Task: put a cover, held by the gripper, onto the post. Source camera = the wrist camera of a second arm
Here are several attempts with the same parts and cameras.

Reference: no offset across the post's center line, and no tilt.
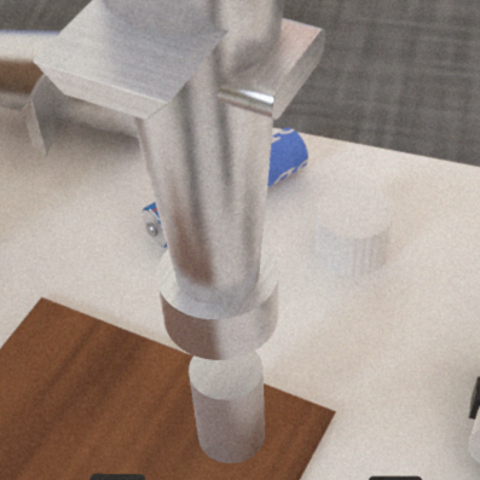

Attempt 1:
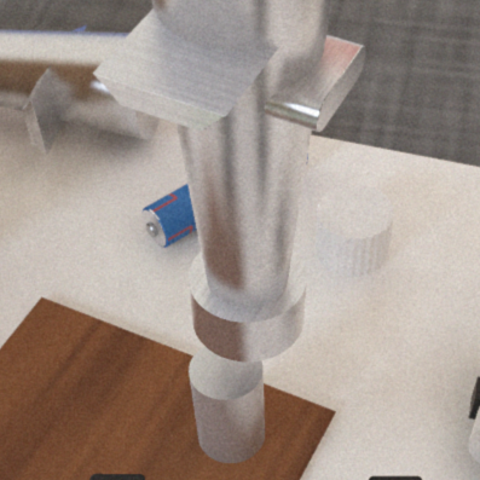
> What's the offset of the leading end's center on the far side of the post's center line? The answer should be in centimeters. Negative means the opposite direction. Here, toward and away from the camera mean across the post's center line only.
0.2
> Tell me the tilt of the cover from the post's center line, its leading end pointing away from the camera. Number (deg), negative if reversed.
0
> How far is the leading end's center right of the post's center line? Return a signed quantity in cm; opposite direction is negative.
0.5
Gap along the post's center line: 1.2 cm

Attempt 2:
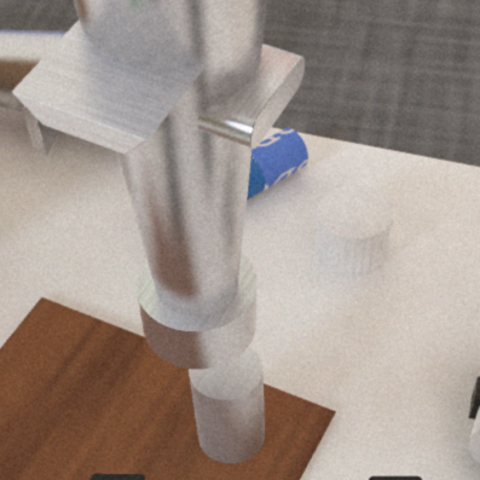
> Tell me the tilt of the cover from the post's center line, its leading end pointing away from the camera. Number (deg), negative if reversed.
2
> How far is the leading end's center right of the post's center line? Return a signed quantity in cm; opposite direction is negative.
-0.4
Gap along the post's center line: 1.4 cm

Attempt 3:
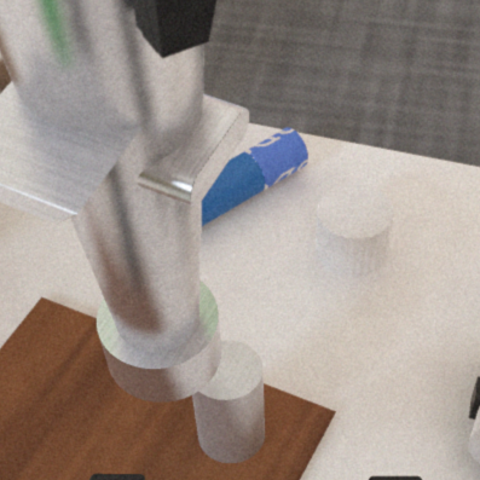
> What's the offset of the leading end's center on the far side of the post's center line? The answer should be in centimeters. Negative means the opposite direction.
-0.4
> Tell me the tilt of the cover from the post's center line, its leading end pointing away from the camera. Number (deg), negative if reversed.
5
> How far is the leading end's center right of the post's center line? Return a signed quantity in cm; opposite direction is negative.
-1.0
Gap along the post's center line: 1.2 cm

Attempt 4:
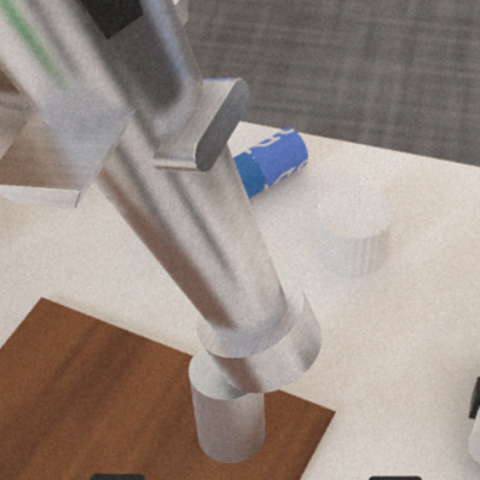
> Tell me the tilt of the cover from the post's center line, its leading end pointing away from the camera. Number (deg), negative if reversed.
-2
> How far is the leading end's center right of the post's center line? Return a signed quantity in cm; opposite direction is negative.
0.8
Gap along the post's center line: 0.6 cm

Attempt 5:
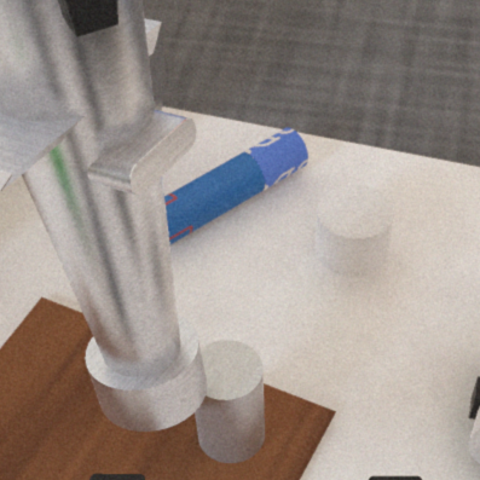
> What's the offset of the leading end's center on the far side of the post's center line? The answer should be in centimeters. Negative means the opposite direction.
-0.4
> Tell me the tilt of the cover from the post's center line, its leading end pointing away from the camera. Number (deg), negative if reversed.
-9
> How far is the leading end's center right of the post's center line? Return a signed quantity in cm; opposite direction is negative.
-1.4
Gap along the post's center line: 0.2 cm

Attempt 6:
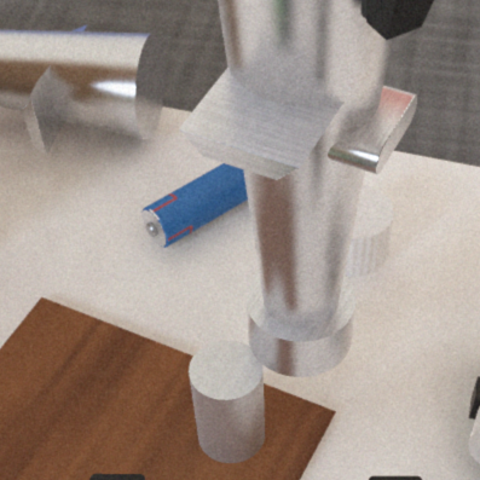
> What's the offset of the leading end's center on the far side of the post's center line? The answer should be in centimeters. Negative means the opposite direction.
0.7
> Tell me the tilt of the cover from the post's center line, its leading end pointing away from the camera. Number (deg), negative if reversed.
0
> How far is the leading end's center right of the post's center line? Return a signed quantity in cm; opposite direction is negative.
1.4
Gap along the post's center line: 0.0 cm

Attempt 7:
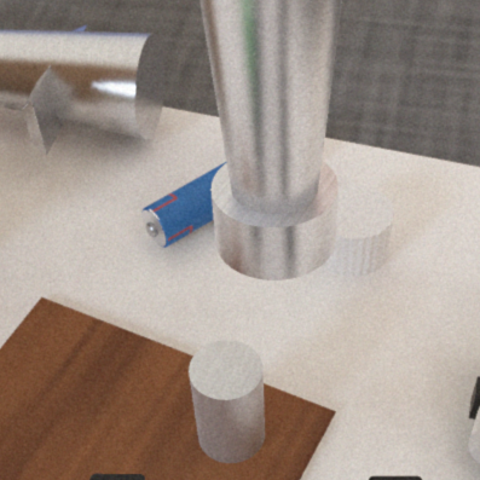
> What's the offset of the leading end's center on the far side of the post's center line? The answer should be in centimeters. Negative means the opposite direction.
0.6
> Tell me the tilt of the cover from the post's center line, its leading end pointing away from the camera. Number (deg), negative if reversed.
-5
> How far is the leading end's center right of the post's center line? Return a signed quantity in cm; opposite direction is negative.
1.0
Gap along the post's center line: 2.7 cm
